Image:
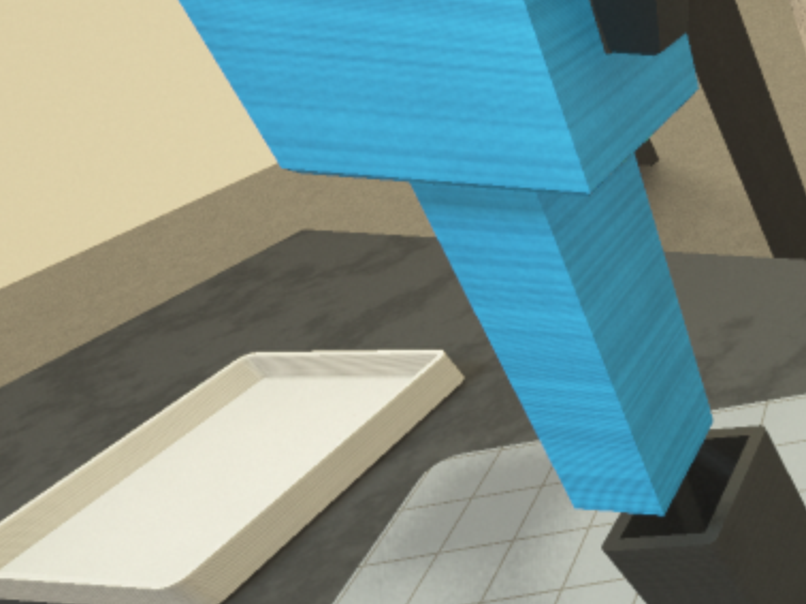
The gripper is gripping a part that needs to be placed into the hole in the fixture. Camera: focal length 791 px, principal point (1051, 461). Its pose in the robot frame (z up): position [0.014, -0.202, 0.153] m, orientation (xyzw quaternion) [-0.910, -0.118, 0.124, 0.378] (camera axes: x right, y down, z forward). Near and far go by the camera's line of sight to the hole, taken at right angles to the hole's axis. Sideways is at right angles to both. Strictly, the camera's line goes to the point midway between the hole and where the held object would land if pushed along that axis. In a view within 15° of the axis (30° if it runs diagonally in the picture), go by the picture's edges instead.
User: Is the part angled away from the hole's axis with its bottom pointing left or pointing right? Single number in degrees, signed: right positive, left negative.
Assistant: -9

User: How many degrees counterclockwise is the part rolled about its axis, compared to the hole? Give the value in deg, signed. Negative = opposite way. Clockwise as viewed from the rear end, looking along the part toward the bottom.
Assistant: 0

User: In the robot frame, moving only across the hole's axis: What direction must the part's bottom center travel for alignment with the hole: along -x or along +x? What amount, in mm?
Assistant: 1.4 mm +x

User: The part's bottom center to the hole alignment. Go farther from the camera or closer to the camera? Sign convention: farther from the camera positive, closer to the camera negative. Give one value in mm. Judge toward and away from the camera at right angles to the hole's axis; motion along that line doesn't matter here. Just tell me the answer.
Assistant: 1.0

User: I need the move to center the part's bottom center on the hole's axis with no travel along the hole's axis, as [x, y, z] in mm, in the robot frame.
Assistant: [1.4, 3.9, 0.0]

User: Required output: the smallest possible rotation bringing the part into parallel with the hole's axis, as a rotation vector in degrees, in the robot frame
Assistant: [4, -11, 0]

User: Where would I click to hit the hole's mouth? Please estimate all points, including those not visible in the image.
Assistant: (688, 483)

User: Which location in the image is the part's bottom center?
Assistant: (648, 462)

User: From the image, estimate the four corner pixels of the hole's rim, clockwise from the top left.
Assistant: (673, 441), (750, 434), (705, 532), (619, 538)

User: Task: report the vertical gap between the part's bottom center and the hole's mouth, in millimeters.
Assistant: 9.8

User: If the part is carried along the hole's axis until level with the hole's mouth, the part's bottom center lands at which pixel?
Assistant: (671, 496)
